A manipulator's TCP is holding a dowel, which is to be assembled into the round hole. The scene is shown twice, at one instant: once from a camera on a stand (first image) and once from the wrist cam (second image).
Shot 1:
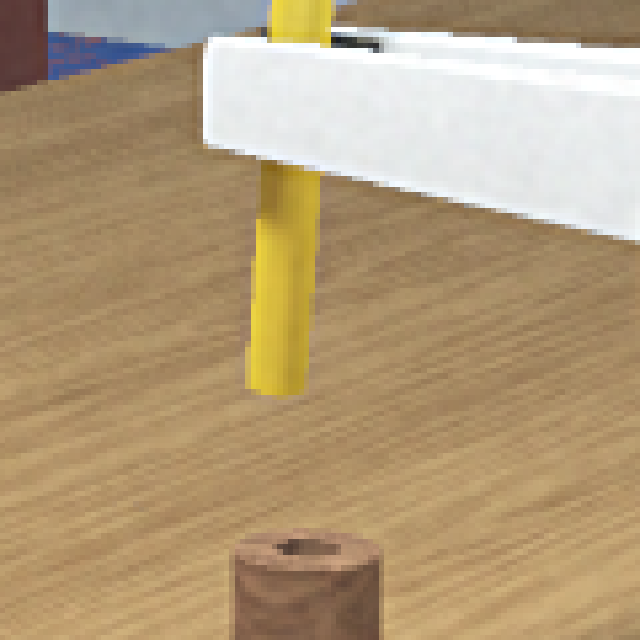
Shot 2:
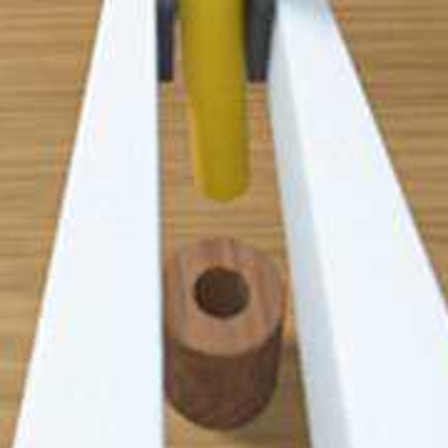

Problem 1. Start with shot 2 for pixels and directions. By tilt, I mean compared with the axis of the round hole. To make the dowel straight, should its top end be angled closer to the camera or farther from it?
It should be angled farther from the camera.

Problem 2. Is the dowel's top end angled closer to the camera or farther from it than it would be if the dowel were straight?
It's angled closer to the camera.

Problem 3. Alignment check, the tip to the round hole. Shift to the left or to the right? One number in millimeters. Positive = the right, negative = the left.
1

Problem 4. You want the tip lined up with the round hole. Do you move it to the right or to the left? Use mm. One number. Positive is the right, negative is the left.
1

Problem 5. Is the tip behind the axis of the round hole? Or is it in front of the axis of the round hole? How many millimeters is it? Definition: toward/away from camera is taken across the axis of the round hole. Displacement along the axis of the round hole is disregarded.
behind, 4 mm

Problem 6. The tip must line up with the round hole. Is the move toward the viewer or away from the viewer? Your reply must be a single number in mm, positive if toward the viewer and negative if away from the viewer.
4
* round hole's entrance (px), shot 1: (307, 547)
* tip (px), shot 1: (276, 385)
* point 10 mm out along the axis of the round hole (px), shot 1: (309, 463)
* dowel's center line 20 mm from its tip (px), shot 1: (287, 219)
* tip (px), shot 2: (222, 177)
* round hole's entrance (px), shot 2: (221, 292)
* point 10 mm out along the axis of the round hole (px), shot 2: (223, 248)
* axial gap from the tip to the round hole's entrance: 18 mm
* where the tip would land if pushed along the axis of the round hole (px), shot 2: (219, 262)
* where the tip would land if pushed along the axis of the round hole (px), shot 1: (274, 541)
